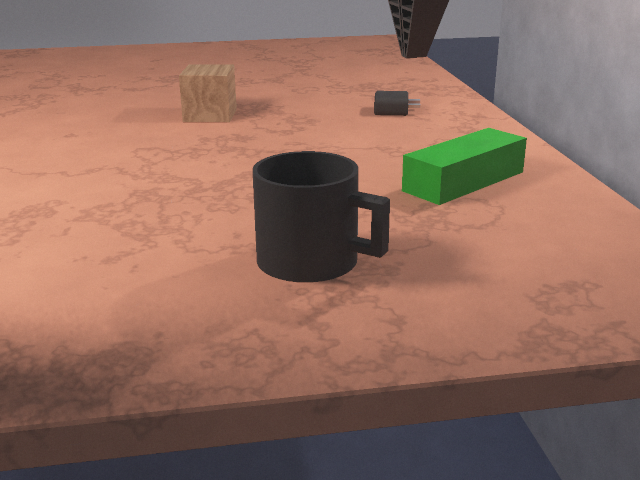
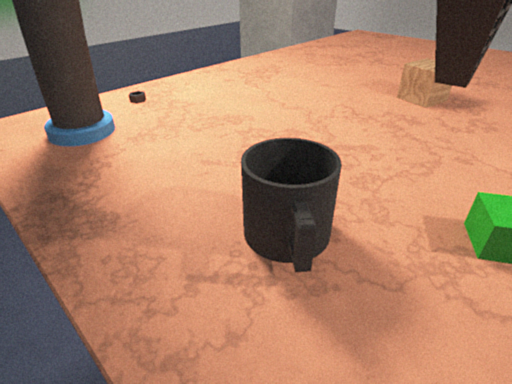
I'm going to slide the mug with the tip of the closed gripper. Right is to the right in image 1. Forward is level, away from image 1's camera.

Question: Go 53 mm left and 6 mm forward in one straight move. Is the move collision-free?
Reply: Yes
